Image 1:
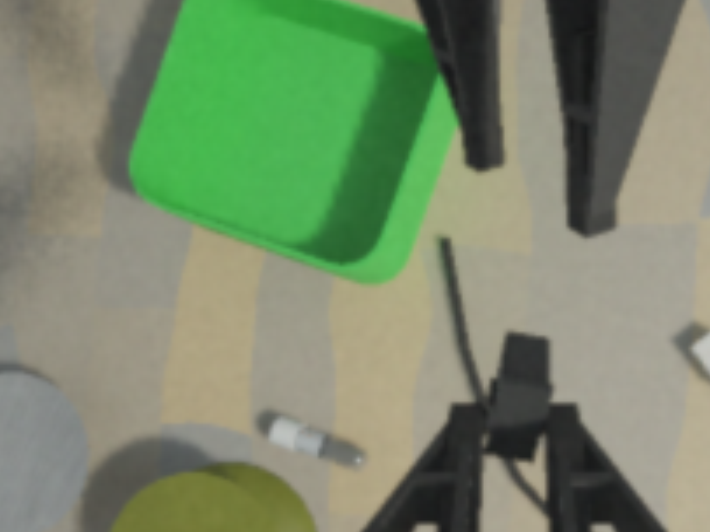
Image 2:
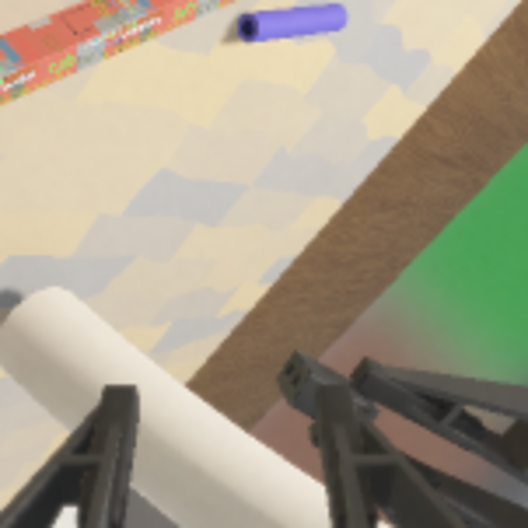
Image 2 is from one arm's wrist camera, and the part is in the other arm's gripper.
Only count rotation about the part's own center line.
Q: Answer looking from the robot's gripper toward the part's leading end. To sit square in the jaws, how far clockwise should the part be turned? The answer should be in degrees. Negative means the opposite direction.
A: -11
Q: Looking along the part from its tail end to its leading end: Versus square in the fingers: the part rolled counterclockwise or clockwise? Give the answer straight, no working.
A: clockwise
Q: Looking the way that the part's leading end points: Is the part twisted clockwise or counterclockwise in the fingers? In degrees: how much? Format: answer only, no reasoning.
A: clockwise, 11°
